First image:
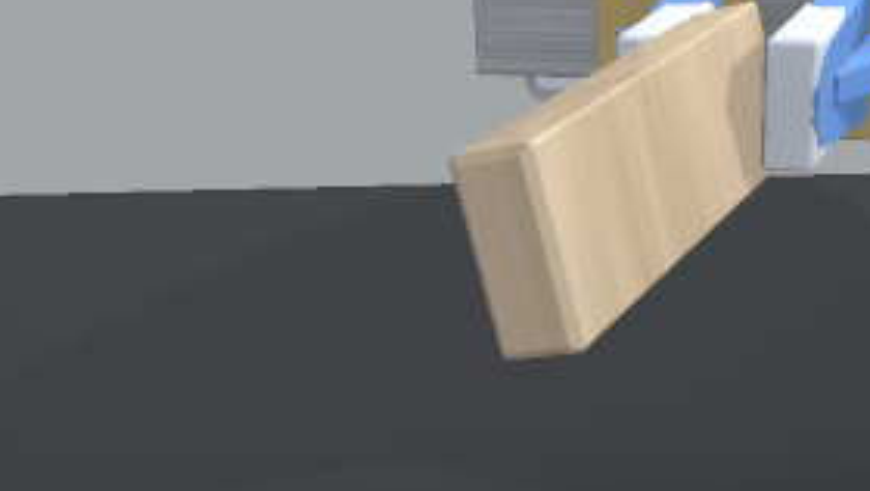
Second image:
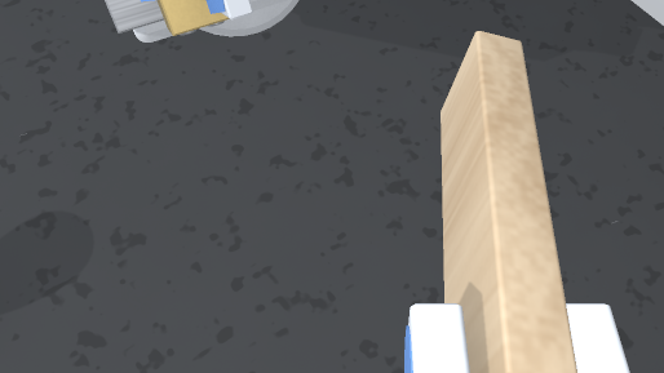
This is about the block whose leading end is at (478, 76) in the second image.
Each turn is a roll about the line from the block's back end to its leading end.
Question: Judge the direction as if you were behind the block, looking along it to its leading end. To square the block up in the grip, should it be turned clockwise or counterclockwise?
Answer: counterclockwise
